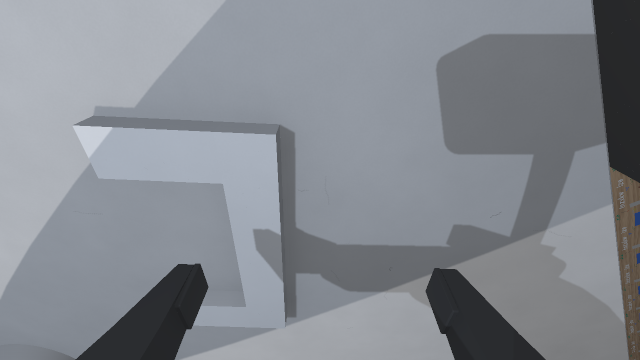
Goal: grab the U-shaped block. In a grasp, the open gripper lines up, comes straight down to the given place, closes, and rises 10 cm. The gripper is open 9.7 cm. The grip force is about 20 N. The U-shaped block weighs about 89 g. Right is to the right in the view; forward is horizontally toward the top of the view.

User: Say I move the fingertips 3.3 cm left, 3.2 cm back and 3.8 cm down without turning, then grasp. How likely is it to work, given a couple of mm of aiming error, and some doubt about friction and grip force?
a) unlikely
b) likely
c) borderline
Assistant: c
